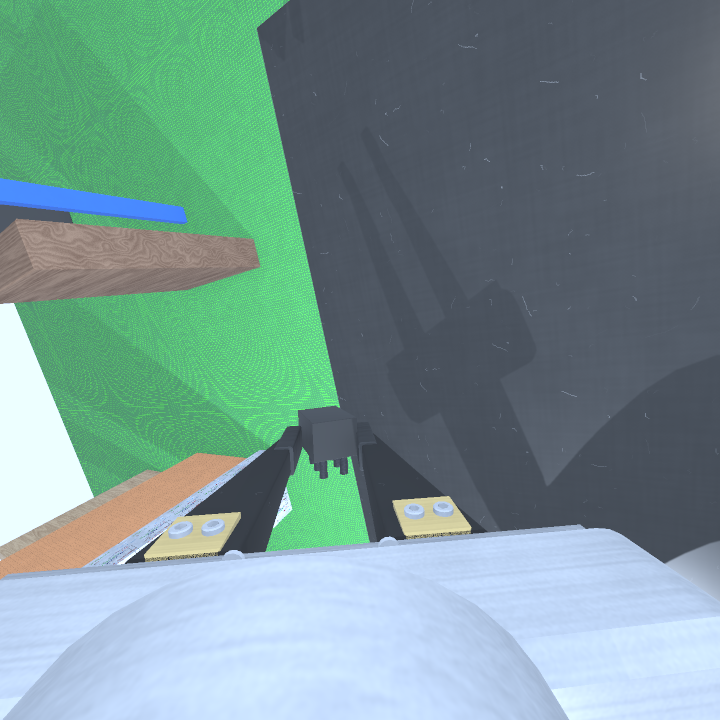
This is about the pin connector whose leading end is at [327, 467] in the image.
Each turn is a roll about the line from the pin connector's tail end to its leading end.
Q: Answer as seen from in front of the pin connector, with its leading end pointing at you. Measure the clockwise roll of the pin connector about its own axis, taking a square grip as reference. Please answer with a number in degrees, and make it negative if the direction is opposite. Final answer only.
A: +18
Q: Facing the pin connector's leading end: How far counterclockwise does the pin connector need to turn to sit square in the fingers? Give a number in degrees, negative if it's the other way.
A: +18
